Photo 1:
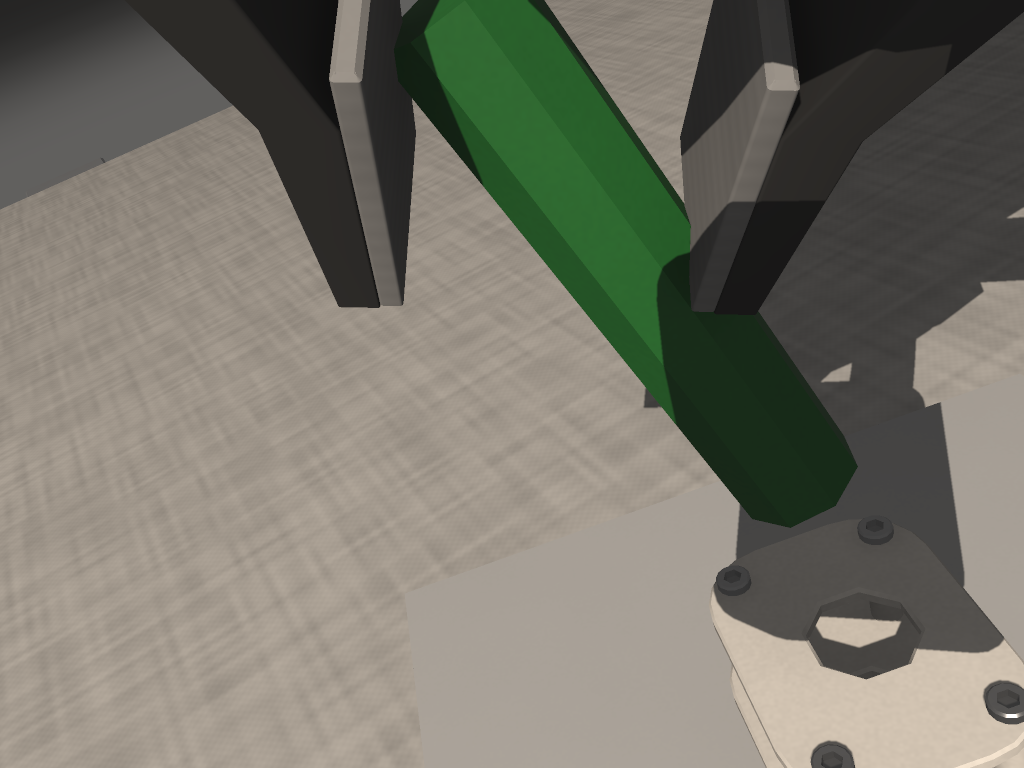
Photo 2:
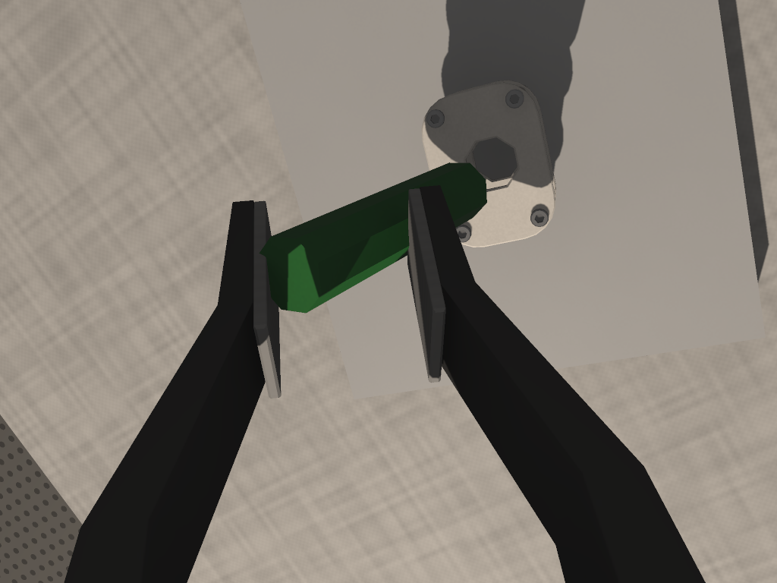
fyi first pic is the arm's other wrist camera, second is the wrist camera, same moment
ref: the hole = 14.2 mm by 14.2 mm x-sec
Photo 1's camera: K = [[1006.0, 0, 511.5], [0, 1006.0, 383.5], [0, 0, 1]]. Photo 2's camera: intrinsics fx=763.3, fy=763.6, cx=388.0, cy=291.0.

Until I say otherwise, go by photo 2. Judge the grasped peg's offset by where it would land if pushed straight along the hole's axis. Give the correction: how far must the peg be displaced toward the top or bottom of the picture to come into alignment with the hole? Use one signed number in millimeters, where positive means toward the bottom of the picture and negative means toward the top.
-2.3 mm

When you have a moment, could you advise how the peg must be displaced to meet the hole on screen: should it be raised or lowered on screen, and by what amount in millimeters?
Raised, 2.3 mm

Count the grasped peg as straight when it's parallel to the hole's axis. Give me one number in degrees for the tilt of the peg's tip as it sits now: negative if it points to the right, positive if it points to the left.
-19°

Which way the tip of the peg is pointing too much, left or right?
It points too much to the right.

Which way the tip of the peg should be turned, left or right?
It should be turned to the left.

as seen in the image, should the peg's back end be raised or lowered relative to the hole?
it should be raised.

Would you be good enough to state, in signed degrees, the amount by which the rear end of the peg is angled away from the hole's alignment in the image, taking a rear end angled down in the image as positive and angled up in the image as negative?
+4°

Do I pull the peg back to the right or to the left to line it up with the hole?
right

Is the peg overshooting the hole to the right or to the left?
left

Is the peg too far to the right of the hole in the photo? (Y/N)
N
